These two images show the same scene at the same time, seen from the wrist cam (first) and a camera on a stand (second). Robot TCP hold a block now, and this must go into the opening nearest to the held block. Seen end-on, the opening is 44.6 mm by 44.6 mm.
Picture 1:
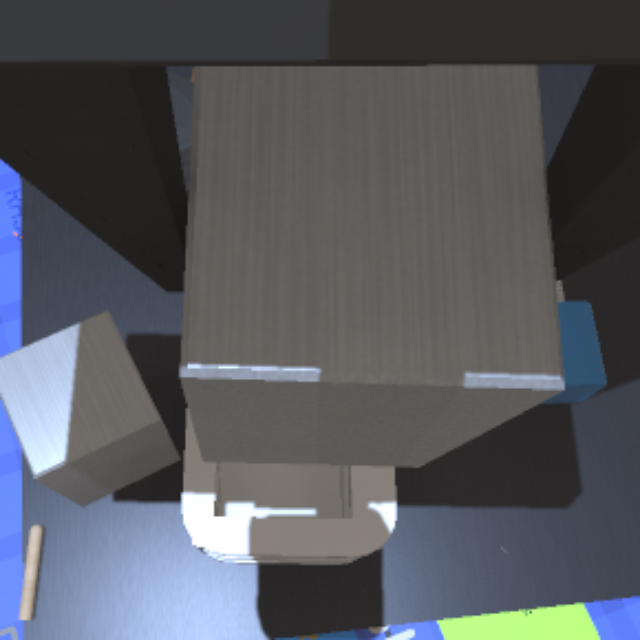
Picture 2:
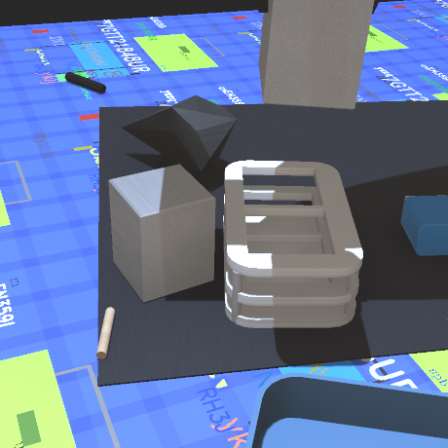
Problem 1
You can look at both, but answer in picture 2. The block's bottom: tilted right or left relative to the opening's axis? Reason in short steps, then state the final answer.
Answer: Bottom at (304, 87)
30 mm back along its center line: (312, 26)
If it were straight, that would be at (309, 25)
The difference has a component of 3.1 px right
At about 2.22 px/mm, that's 3.1 / 2.22 = 1.4 mm
Its upper end leans asin(1.4 / 30) = 3° that way, so its bottom points left
Answer: left
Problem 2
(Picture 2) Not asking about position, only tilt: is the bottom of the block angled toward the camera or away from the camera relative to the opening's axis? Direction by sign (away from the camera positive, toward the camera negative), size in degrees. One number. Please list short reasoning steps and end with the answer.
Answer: If it were straight, the block would be seen about 68° from end-on
It's seen about 65° from end-on
Its upper end leans 68 - 65 = 3° toward the camera, so its bottom points away from the camera
Answer: 3
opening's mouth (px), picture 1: (283, 450)
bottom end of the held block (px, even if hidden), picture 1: (311, 362)
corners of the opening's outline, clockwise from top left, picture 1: (218, 386), (349, 388), (352, 518), (214, 516)
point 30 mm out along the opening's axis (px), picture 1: (288, 424)
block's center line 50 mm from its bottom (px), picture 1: (365, 225)
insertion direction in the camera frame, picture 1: [-0.02, 0.27, 0.96]
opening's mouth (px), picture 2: (288, 229)
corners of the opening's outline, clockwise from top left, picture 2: (244, 207), (324, 208), (335, 254), (247, 253)
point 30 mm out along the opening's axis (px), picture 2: (292, 180)
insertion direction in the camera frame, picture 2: [-0.08, 0.86, 0.50]
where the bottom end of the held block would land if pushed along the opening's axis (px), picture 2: (292, 233)
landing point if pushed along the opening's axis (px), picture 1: (288, 459)
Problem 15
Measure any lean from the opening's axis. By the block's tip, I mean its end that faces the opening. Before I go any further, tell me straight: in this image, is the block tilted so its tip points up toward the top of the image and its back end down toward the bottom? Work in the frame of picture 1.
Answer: Yes
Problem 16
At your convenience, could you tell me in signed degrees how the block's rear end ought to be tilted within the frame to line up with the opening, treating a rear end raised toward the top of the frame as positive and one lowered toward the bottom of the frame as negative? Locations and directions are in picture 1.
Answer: +4°
